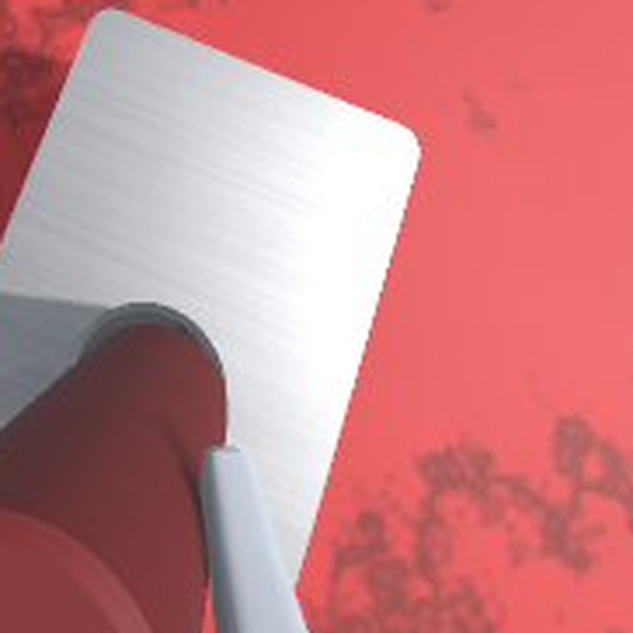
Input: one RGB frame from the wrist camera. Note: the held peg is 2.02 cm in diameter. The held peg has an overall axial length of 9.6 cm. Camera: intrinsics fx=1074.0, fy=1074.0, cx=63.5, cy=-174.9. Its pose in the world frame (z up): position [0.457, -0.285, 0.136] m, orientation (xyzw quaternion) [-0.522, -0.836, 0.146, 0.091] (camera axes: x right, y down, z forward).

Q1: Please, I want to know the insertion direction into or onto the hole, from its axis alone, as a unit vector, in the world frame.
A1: [0.00, 0.00, -1.00]
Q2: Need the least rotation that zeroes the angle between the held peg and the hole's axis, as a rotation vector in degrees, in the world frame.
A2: [-8, -4, 0]
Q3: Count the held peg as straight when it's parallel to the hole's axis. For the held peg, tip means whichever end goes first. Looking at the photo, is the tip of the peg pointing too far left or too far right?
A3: It's pointing too far right.
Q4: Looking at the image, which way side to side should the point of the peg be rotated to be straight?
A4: Left
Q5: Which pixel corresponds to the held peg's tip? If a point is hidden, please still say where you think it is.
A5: (150, 405)
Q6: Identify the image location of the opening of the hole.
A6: (144, 391)
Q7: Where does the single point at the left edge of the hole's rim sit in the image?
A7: (71, 391)
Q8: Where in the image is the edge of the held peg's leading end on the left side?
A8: (83, 403)
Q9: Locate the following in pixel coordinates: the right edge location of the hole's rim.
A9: (217, 391)
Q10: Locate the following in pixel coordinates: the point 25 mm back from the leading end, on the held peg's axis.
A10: (130, 445)
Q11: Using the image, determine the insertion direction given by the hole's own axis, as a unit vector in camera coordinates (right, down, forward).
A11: [0.00, 0.34, 0.94]
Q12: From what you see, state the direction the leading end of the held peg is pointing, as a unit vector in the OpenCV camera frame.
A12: [0.16, 0.33, 0.93]
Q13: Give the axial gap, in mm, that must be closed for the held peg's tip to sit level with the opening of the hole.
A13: Hard to tell when looking along the axis: probably 3 to 21 mm. A look from the side would help.
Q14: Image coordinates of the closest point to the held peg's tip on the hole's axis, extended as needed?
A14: (150, 405)
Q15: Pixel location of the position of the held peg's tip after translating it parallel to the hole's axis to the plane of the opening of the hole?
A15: (144, 391)
